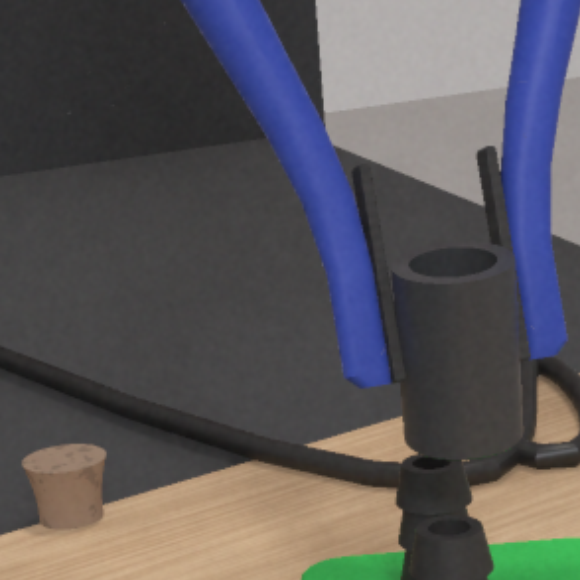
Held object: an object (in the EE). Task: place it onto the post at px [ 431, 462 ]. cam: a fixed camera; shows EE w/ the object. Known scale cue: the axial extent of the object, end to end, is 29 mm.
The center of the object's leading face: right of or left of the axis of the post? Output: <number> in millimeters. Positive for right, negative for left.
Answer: 5
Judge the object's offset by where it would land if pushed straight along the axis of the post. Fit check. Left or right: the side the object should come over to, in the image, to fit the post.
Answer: Left
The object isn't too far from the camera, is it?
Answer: No, it isn't.
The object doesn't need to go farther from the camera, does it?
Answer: Yes, it does.
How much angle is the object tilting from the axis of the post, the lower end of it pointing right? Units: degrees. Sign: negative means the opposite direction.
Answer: 0
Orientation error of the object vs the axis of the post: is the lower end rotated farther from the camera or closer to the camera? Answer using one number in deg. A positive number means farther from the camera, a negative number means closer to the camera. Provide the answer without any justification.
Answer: 5
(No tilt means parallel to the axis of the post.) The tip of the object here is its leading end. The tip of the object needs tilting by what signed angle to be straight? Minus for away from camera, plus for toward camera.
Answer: +5°
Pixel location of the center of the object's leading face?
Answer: (463, 435)
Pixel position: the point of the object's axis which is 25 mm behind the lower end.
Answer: (454, 284)
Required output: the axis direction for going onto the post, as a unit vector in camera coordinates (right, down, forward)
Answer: [0.08, 0.94, 0.33]
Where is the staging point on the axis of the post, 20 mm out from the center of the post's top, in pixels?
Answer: (424, 346)
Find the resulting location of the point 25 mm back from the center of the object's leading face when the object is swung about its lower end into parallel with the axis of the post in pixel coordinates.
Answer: (455, 280)
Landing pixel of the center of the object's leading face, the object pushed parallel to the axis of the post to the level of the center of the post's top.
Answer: (466, 492)
